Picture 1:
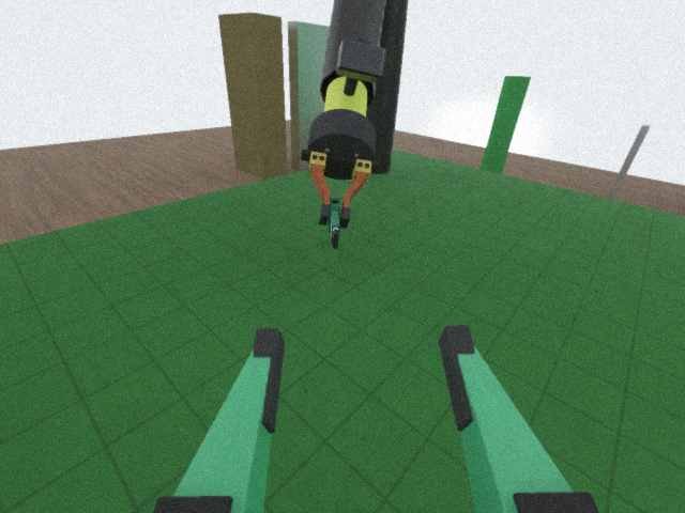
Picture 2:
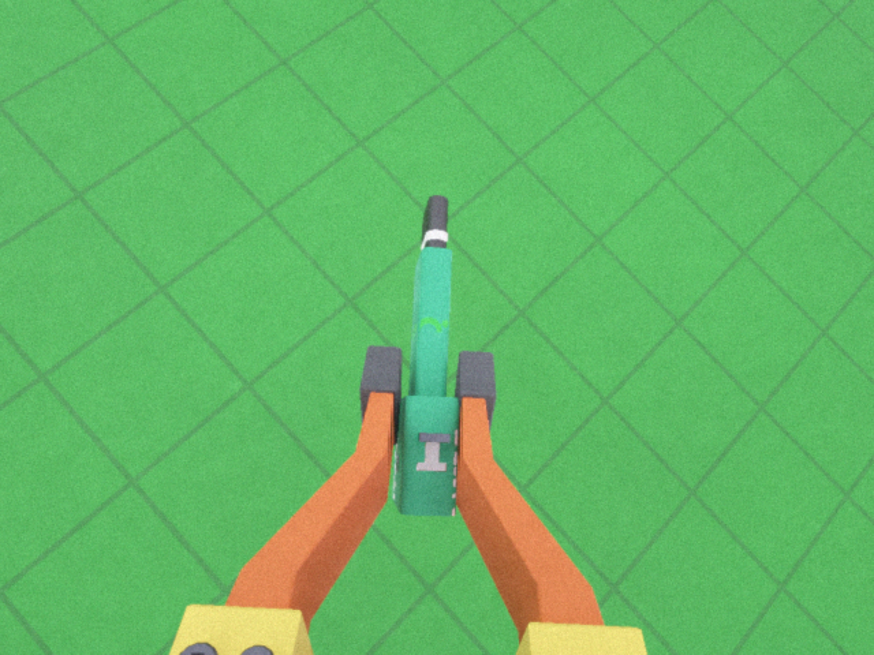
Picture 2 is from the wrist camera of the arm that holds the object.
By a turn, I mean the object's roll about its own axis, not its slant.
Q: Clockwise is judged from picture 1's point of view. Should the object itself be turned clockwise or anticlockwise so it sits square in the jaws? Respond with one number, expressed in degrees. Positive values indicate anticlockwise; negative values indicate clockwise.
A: -7
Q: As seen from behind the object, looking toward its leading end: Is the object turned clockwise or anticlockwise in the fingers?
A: clockwise
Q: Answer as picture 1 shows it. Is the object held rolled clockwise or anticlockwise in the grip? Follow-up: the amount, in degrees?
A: anticlockwise, 7 degrees
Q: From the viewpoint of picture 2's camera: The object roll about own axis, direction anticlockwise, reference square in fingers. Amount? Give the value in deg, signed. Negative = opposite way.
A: -7
